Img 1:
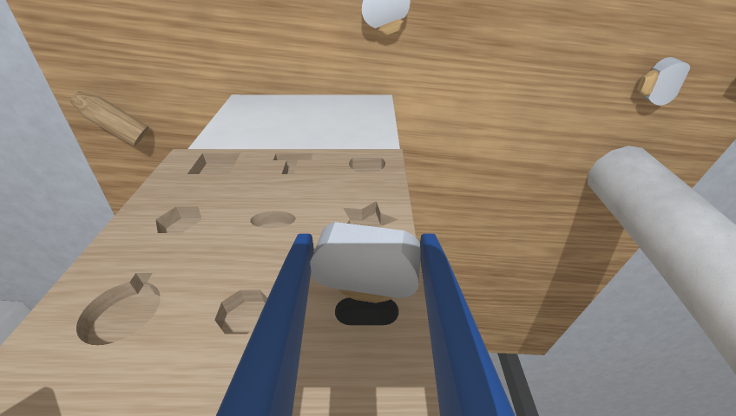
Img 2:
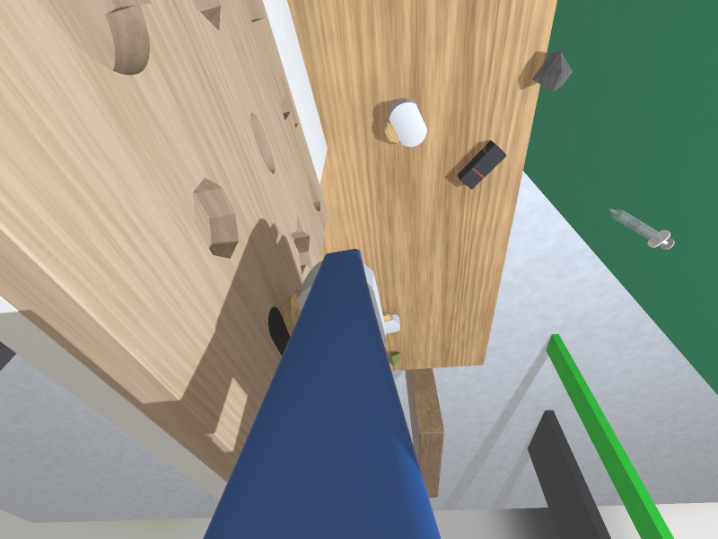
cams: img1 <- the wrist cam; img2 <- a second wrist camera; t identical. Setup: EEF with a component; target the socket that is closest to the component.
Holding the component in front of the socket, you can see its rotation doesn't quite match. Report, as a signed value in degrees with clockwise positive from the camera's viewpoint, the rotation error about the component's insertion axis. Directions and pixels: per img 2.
+10 degrees
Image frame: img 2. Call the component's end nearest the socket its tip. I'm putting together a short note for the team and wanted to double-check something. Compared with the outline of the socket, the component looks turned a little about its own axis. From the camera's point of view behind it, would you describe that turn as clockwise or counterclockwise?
Clockwise
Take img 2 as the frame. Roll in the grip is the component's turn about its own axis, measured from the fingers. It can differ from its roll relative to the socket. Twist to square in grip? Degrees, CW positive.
-10°
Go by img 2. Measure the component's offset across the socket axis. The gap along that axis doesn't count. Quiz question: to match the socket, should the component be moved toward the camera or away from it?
Toward it
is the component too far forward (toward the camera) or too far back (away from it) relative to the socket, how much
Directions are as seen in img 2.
too far back, 4.7 mm
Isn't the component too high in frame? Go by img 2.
Yes
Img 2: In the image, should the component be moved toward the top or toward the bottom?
Bottom
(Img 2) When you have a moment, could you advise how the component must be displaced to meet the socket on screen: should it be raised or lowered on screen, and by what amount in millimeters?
Lowered, 5.2 mm
